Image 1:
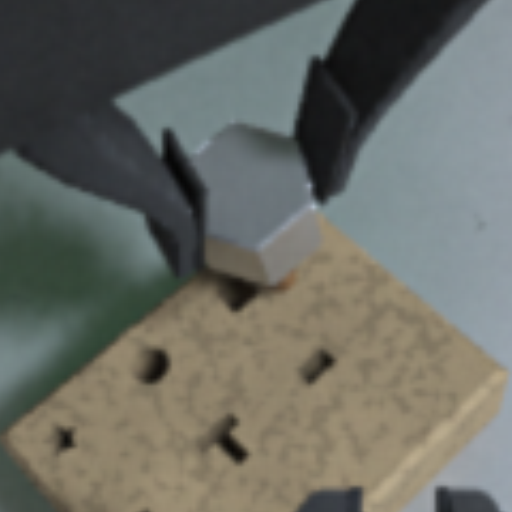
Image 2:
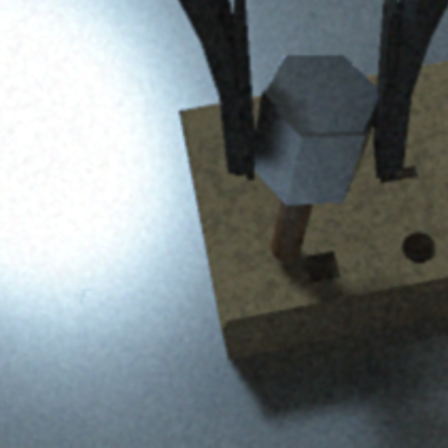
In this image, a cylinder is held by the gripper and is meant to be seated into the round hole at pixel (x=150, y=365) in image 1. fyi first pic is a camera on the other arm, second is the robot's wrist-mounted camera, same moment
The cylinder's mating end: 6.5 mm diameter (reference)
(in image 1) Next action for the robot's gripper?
Tilt the cylinder's upper end 5° right and 12° away from the camera, pivoting on its leading end. Move the cylinder 27.2 mm left and 9.5 mm towards the camera. Then push it straight in.
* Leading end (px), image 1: (279,276)
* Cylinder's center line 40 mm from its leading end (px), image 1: (249,196)
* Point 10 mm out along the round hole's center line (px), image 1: (139,340)
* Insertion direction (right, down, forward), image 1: [-0.02, 0.58, 0.81]
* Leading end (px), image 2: (285,249)
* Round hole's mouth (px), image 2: (419,247)
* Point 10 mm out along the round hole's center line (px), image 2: (425,226)
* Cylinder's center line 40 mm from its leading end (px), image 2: (318,115)
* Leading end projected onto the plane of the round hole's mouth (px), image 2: (285,254)
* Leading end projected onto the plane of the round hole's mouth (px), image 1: (280,283)
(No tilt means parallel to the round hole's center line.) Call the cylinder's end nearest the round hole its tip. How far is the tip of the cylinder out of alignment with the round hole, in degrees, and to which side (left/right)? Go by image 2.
7 degrees, left
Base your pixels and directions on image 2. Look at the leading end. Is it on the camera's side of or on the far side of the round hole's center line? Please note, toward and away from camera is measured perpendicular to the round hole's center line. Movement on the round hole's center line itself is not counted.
Camera's side
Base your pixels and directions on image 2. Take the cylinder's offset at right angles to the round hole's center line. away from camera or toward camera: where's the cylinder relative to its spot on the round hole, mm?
toward camera, 6.2 mm
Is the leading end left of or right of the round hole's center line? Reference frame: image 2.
Left
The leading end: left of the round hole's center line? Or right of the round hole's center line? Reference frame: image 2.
Left
